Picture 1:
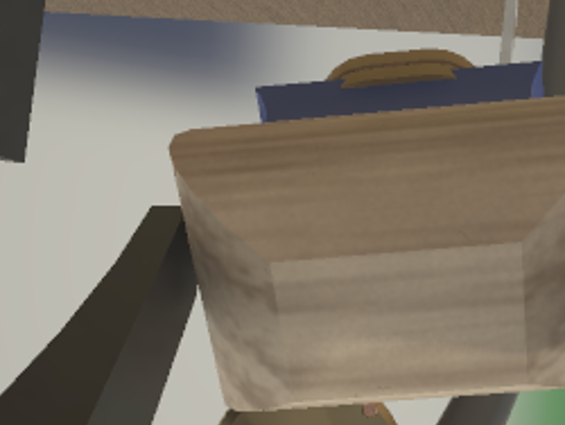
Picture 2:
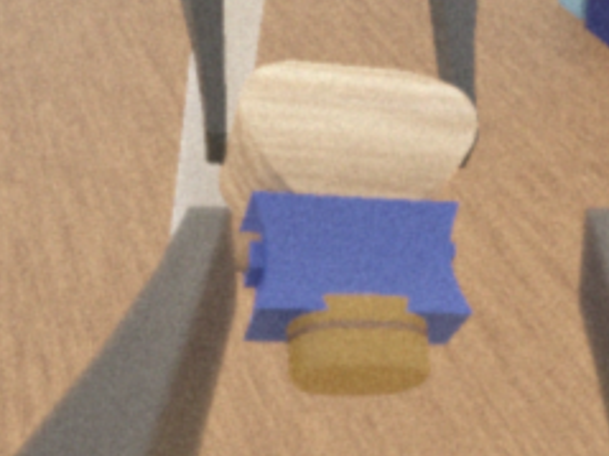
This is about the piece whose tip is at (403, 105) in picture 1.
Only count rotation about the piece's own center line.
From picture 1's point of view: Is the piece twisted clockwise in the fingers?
No
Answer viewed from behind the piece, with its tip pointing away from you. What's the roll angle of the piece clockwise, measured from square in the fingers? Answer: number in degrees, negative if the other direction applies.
-5
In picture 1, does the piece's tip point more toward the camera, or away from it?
Away
